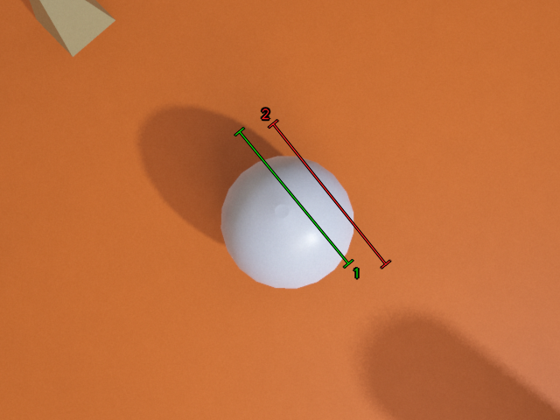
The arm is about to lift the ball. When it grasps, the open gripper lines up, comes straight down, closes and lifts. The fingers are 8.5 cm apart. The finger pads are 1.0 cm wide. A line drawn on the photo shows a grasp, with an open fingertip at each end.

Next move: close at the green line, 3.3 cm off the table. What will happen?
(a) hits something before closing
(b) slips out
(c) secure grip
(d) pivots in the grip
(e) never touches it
c
